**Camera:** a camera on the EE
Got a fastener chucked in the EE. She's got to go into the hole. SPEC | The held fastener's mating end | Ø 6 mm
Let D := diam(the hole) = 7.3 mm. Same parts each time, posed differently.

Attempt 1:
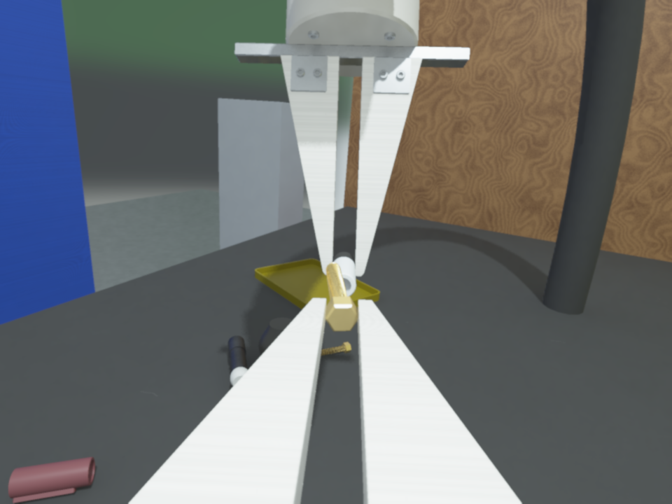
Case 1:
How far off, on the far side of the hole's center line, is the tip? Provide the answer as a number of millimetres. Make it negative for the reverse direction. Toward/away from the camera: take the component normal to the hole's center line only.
-10.1

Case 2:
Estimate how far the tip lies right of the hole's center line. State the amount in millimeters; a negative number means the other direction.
-4.5

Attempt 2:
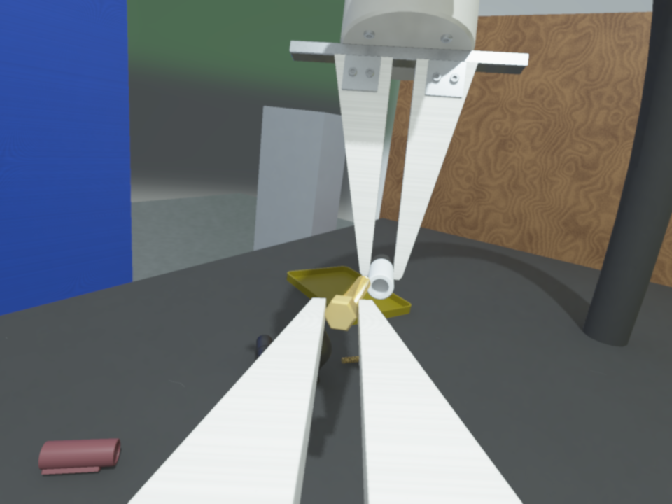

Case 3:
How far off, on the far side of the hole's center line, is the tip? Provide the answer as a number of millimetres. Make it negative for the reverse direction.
-3.2

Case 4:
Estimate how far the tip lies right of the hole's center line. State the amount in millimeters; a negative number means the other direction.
-6.7

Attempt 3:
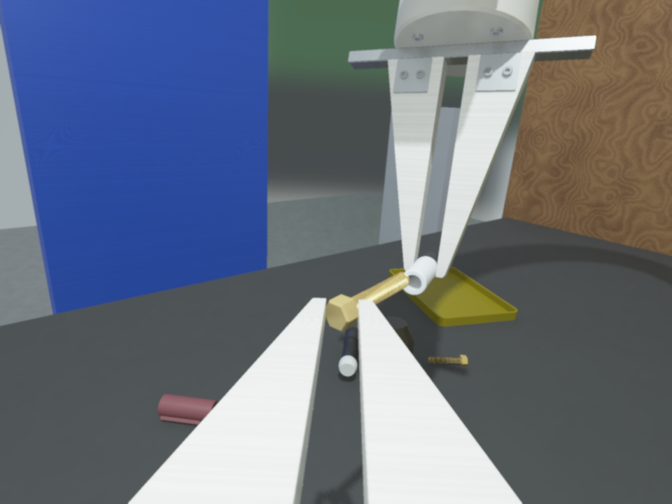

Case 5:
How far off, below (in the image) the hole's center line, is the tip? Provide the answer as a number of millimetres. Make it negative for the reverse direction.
-8.1

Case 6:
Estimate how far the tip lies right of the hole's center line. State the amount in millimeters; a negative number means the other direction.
1.3

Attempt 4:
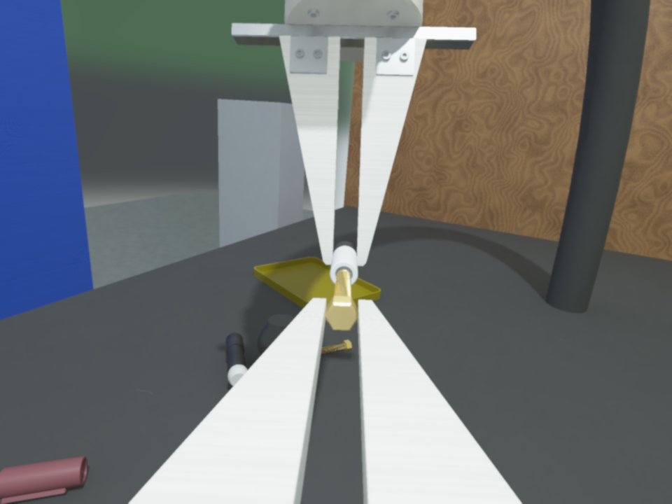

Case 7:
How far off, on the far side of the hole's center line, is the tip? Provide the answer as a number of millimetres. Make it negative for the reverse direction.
0.0

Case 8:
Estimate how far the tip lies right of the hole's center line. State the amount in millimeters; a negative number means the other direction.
0.0

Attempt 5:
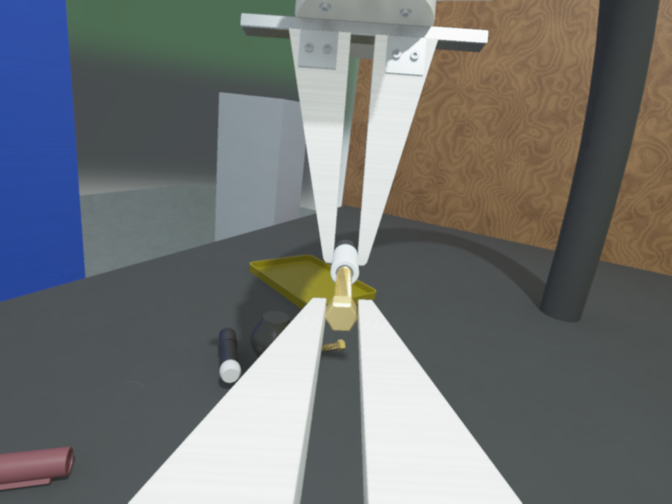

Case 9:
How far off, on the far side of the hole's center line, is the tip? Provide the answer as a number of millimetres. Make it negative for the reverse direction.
-0.1

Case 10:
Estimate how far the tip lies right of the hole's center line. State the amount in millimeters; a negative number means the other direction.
0.0

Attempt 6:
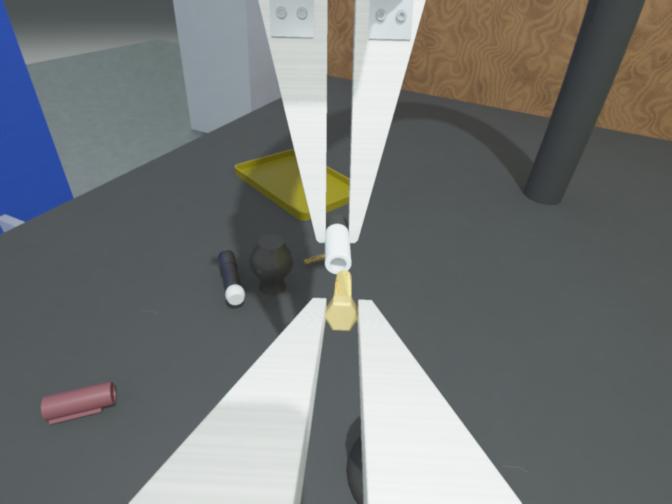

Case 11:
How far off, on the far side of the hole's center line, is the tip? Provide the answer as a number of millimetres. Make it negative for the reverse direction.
-3.4

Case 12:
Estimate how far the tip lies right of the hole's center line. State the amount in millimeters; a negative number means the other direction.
2.1

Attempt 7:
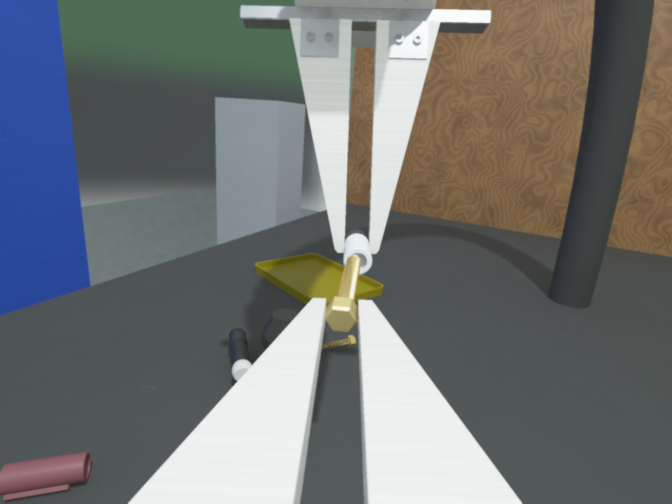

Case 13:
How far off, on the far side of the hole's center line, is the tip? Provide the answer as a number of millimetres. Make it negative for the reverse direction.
-0.5

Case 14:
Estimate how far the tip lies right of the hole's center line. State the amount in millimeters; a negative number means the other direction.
-1.5
